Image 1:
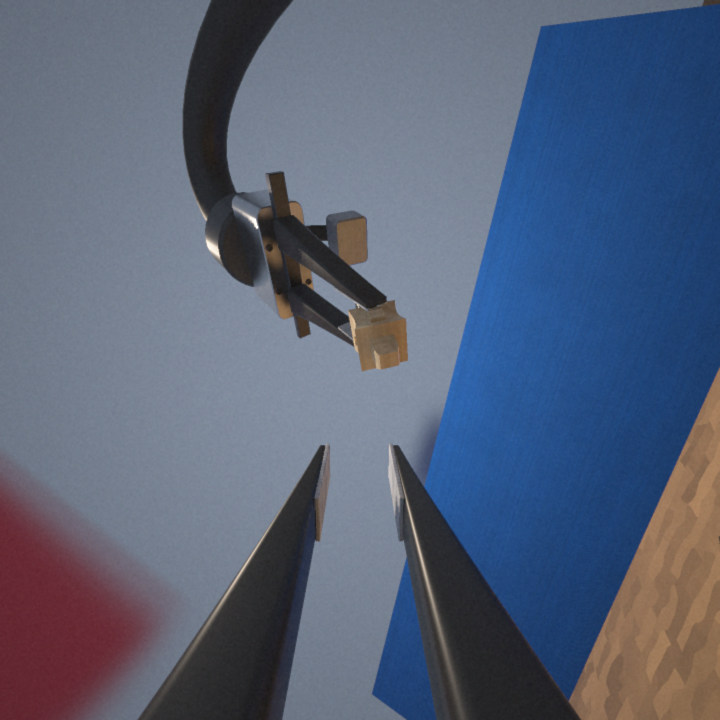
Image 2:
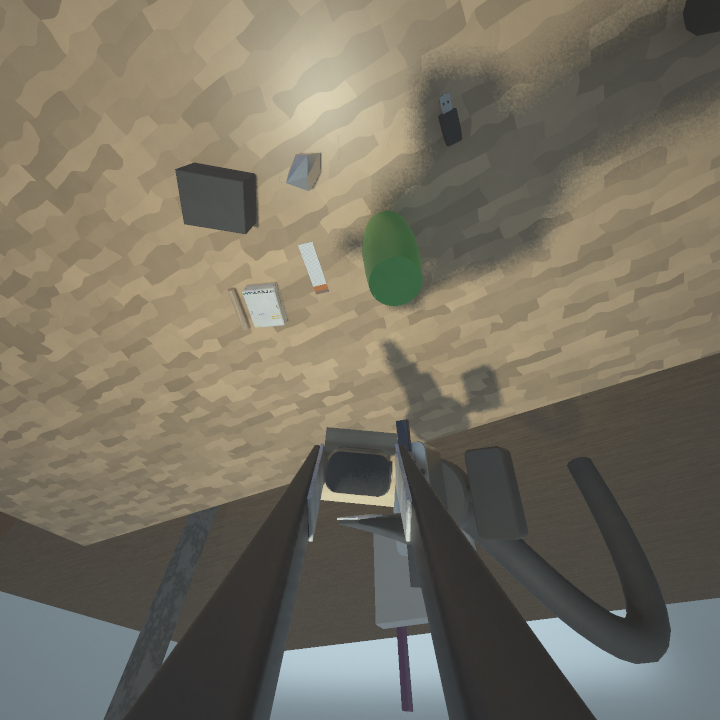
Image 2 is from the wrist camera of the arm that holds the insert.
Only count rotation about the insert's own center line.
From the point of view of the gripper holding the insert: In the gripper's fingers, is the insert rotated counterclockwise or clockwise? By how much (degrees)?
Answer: clockwise, 5°
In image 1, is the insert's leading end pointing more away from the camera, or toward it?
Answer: toward
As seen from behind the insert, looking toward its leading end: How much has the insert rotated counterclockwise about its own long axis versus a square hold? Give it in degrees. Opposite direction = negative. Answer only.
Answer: -5
